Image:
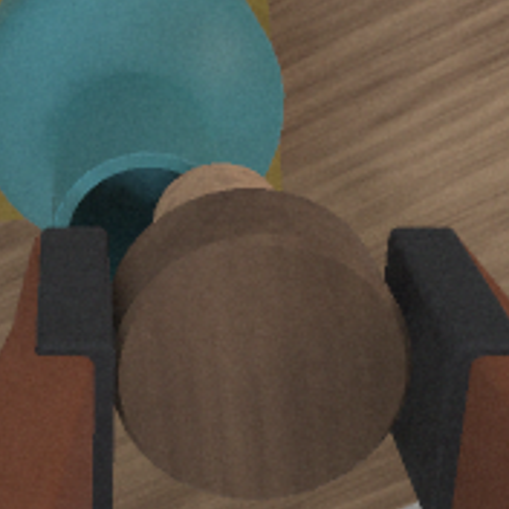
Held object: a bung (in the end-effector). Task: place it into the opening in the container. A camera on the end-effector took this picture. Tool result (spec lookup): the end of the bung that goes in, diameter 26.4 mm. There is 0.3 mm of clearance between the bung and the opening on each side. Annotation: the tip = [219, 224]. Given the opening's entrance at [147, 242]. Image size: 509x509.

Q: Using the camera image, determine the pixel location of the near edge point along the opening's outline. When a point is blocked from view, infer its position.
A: [131, 169]

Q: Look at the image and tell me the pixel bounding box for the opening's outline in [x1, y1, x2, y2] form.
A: [66, 167, 228, 314]

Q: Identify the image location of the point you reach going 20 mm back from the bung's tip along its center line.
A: [237, 289]

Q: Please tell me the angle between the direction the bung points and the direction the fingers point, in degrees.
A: 4°

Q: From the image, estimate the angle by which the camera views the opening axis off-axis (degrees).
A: 27°

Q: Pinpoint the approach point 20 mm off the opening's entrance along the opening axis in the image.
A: [156, 304]

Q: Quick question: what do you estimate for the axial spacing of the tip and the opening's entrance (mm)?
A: 10 mm

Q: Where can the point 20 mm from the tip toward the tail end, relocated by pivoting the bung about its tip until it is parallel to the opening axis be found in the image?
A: [237, 289]

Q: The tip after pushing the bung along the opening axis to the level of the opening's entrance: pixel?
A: [211, 197]

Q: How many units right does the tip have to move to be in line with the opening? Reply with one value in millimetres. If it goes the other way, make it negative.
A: -12

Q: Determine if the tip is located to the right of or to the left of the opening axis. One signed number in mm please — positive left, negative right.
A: -12

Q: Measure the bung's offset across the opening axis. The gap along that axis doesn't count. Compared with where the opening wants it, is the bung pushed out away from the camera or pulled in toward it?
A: Pulled in

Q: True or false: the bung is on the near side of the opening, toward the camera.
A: True
